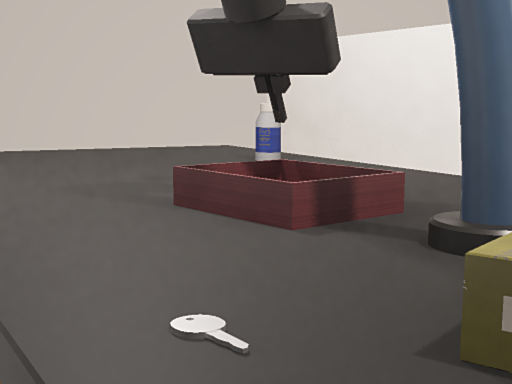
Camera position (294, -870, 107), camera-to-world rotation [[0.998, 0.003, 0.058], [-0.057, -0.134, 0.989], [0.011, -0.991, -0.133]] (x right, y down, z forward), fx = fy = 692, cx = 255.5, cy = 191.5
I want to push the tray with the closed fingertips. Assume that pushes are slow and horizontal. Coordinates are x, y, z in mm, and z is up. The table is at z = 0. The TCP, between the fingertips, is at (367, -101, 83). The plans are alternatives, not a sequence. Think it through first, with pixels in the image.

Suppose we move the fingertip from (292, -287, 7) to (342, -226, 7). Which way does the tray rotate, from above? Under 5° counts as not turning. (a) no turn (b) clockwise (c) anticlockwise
Center of mass: (285, 196)
Path: (212, 216) to (265, 205)
The line of the push goes through the center of mass.
That leaves almost no lever to turn it.
Answer: a

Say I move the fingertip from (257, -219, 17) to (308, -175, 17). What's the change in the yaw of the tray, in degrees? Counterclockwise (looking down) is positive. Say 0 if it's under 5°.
Center of mass: (285, 196)
Path: (175, 193) to (229, 187)
Looking along the push, its line passes 54 mm left of the center of mass.
Pushing on the left turns it clockwise.
Answer: -17

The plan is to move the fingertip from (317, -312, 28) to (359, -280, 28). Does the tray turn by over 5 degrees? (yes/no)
Center of mass: (285, 196)
Path: (243, 196) to (290, 191)
Looking along the push, its line passes 61 mm right of the center of mass.
Pushing on the right turns it counterclockwise.
Answer: yes
